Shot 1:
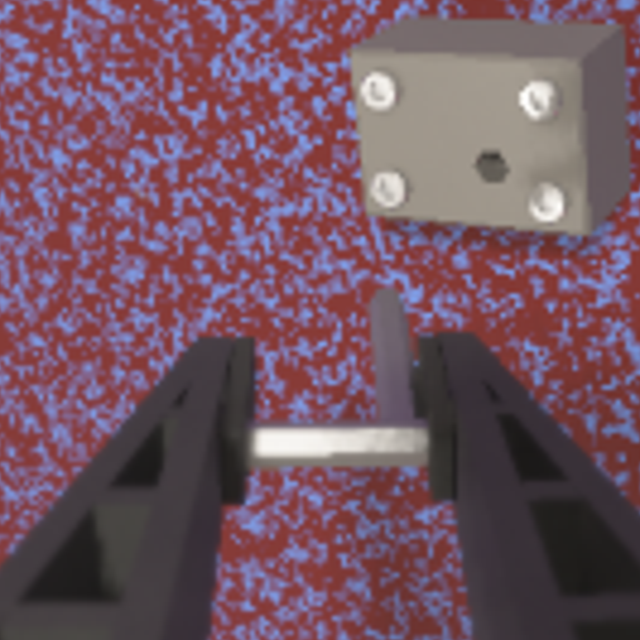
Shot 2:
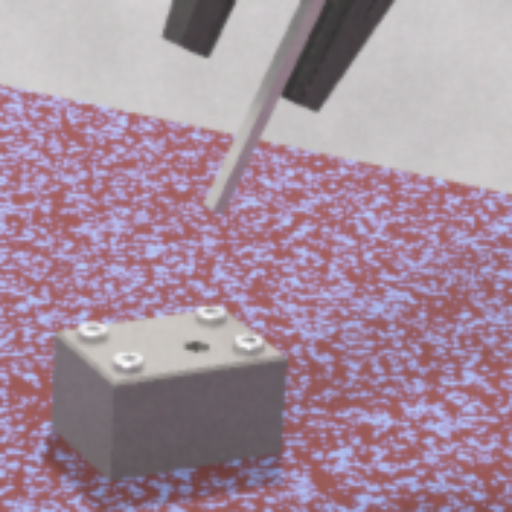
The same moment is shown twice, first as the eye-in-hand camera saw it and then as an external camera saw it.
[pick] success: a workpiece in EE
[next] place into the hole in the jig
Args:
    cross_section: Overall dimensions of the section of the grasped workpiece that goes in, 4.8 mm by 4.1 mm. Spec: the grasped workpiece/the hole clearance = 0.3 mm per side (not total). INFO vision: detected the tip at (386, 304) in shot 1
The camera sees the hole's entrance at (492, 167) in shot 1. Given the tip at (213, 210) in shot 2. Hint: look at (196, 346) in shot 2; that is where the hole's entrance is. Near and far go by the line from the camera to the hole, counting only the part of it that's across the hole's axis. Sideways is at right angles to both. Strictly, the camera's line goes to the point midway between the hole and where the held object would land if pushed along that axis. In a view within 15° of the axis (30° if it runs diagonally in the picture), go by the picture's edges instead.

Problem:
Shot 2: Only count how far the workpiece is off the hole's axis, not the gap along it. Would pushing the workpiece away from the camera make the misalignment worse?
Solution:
No
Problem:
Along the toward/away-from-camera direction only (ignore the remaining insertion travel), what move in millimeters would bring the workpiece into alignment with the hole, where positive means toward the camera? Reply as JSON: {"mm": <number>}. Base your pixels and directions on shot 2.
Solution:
{"mm": -8.4}
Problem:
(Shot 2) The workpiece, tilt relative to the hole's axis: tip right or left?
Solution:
Left
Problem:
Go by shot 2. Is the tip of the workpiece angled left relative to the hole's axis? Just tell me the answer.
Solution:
Yes
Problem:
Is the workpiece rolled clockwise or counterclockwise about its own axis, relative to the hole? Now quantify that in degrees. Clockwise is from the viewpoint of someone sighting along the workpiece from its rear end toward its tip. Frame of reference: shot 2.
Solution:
Can't tell exactly from this view: somewhere between 36.0° clockwise and 3.0° counterclockwise. A closer look or another angle would help.
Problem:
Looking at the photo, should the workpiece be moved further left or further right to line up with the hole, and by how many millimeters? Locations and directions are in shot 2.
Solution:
Further left, 1.6 mm
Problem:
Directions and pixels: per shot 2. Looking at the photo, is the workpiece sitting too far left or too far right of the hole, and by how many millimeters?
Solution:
Too far right, 1.6 mm
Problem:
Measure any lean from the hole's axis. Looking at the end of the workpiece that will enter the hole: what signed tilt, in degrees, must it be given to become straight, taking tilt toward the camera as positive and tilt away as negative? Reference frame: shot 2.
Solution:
-20.2°
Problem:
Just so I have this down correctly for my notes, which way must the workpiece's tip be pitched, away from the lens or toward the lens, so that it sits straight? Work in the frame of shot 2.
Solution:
Away
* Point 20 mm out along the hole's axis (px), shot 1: (434, 217)
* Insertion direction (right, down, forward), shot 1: [0.46, -0.34, 0.82]
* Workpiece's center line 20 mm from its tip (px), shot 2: (260, 111)
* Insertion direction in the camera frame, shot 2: [-0.03, 0.93, 0.37]
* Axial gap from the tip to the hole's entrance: 30.6 mm
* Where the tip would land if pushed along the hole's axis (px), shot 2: (204, 364)
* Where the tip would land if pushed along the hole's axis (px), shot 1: (479, 218)
